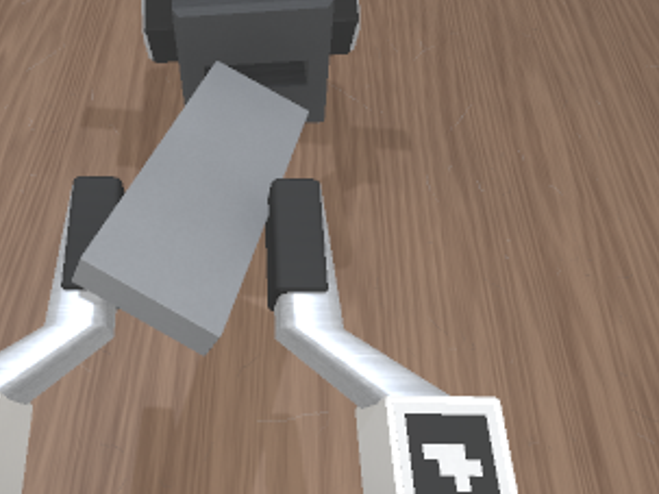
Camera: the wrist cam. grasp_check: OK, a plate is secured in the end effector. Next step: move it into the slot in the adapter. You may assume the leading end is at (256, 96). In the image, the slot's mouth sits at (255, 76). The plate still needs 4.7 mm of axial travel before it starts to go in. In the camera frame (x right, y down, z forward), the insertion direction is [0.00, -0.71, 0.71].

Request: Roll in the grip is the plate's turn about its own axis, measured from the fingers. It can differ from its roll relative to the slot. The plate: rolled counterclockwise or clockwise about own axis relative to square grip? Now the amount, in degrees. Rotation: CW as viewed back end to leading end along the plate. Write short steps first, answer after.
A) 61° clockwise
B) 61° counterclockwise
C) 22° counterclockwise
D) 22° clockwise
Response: Across its leading end, its midline runs from (211, 71) to (302, 121)
Square in the fingers, that would run from (208, 86) to (308, 105)
So it's rolled about 22° clockwise
Answer: D
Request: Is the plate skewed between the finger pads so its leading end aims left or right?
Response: Right
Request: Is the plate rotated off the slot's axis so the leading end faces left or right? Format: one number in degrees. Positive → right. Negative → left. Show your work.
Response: Leading end at (256, 96)
50 mm back along its center line: (180, 239)
If it were straight, that would be at (274, 278)
The difference has a component of 88.3 px left
At about 5.61 px/mm, that's 88.3 / 5.61 = 15.7 mm
Its back end leans asin(15.7 / 50) = 18° that way, so its leading end points right
Answer: 18
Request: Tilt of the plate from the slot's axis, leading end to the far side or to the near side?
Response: Far side
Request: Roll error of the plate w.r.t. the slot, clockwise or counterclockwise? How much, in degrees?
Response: 25° clockwise
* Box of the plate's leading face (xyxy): [206, 59, 309, 131]
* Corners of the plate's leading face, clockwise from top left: (217, 59), (309, 110), (295, 131), (206, 81)
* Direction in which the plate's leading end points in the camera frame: [0.33, -0.56, 0.76]
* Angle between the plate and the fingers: 32°
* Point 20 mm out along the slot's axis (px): (261, 134)
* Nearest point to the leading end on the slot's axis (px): (256, 88)
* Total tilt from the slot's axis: 21°
